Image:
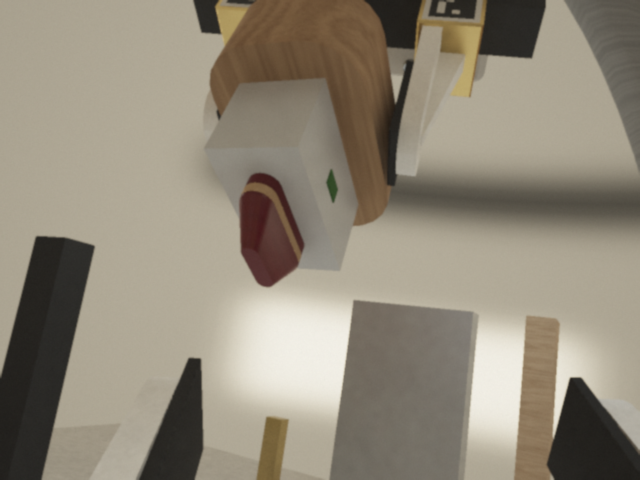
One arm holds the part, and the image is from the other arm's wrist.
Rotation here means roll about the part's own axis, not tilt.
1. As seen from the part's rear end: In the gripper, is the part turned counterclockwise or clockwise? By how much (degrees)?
10° clockwise
